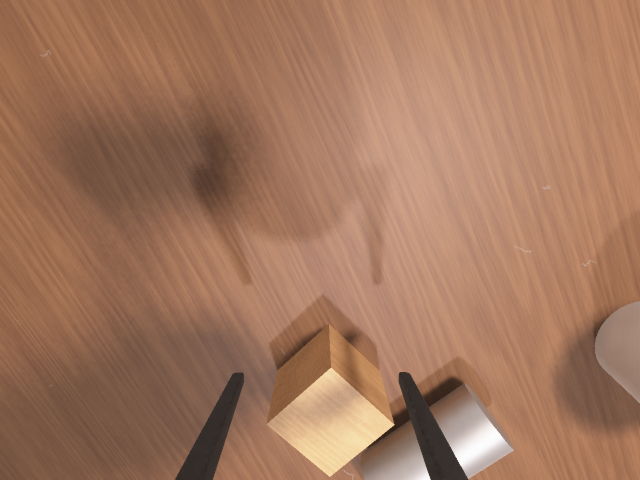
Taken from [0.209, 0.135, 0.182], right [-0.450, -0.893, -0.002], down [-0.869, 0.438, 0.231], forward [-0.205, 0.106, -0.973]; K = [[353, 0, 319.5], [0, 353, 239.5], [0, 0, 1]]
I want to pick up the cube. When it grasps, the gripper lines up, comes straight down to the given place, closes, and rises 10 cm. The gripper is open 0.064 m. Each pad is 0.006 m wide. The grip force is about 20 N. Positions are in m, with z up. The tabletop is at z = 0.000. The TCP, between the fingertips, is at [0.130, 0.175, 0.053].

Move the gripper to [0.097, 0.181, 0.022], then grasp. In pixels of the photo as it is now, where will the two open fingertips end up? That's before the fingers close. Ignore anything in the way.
[277, 394] and [400, 394]

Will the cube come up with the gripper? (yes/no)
no

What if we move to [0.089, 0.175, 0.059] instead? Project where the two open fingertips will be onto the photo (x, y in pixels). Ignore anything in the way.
[288, 463] and [441, 463]

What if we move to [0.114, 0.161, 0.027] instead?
[297, 358] and [427, 358]

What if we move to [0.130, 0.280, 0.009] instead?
[98, 404] and [211, 403]

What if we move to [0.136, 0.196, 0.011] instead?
[219, 334] and [340, 334]

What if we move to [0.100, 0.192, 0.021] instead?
[257, 397] and [379, 397]

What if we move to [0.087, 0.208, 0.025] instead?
[240, 433] and [362, 433]

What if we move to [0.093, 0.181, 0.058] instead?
[271, 458] and [423, 457]
